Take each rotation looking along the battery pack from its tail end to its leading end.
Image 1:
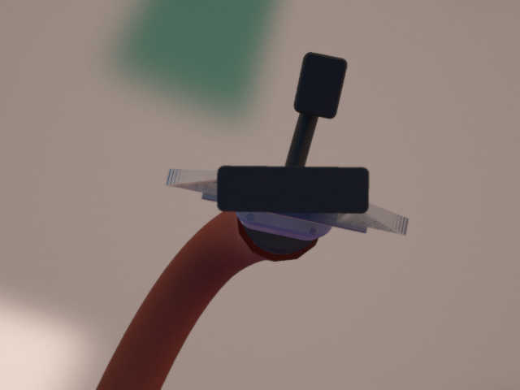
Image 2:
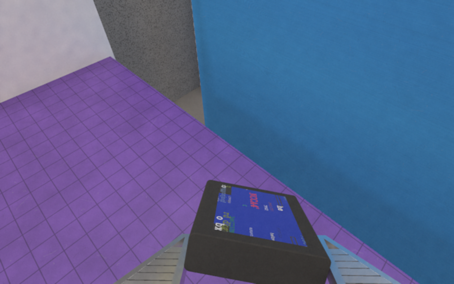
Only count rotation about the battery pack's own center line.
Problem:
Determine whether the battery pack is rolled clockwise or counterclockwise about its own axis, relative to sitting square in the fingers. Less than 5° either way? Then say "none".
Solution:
clockwise
